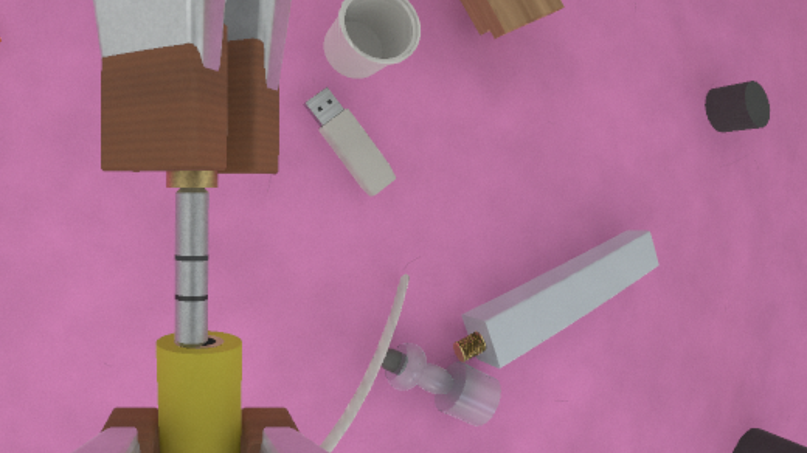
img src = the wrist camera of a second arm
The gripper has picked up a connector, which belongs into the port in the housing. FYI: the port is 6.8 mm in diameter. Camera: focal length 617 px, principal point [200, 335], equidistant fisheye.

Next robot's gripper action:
Move the connector 2 mm to the right and 3 mm further from the camera. Then slide it straight in.
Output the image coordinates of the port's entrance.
[198, 341]
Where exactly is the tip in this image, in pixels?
[191, 344]
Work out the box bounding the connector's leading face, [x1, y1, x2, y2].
[179, 341, 202, 347]
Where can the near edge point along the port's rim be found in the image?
[199, 346]
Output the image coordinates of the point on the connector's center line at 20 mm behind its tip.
[191, 240]
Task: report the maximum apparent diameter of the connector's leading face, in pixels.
23
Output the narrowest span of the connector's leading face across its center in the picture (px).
6
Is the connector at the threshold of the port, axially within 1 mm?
Yes
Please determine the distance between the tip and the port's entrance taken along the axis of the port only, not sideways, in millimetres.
0
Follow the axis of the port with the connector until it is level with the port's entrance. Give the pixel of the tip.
[191, 345]
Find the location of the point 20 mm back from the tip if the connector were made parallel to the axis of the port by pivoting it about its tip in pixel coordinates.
[189, 241]
